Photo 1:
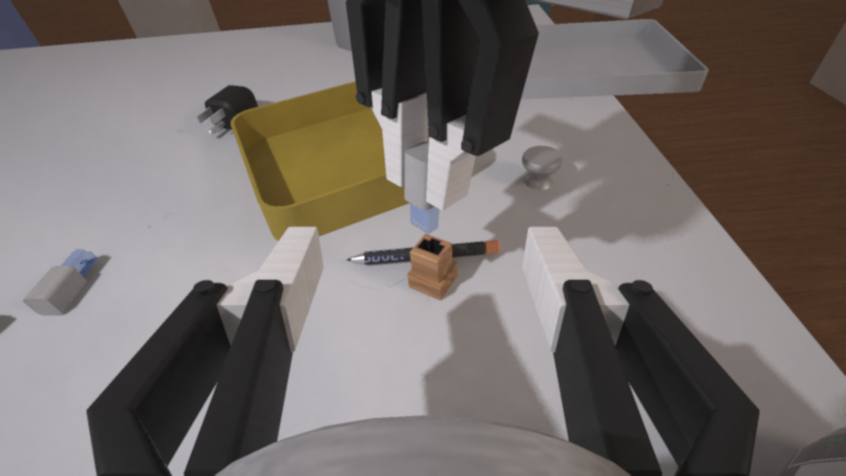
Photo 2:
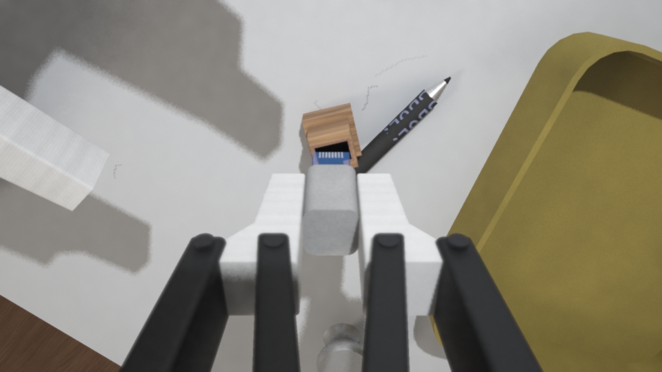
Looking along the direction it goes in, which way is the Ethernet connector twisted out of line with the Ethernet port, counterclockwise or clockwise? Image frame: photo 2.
It's twisted 13° clockwise out of line.

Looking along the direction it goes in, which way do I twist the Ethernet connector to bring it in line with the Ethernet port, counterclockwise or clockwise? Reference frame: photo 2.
Twist it 13° counterclockwise.

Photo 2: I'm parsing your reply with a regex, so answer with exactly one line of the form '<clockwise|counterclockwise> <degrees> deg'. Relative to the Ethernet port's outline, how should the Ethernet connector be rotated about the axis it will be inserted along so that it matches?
counterclockwise 13 deg

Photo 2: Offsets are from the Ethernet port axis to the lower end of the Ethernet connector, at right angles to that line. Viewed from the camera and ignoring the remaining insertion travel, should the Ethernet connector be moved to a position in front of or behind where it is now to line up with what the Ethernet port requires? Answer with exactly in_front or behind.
behind

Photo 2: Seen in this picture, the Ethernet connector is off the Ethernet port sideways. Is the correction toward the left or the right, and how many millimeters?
Toward the right, 1 mm

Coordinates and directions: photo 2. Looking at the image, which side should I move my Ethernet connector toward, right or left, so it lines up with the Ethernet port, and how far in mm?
Right, 1 mm

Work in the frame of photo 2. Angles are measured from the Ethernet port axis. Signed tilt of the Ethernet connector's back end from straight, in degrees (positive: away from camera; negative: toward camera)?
+7°

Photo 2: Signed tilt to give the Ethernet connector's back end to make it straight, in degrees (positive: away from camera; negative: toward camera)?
-7°

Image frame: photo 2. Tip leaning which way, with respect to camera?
Toward the camera.
